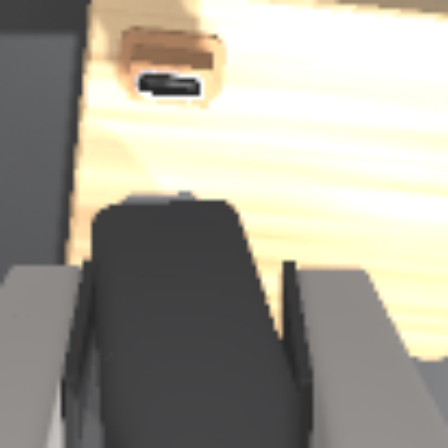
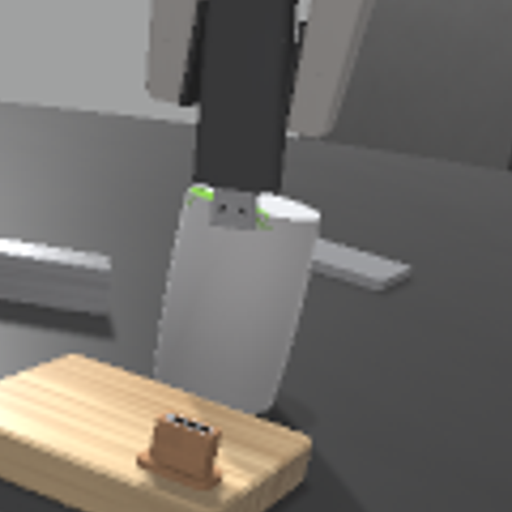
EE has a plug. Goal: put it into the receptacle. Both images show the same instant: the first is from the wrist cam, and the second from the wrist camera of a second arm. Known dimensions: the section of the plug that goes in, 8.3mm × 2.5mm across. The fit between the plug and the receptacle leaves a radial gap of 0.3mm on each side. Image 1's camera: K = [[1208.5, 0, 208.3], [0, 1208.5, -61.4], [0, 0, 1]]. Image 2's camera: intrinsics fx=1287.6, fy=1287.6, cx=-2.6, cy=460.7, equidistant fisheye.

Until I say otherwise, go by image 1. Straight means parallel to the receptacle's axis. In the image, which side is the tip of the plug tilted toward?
Left

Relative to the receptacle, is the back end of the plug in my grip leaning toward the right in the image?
Yes
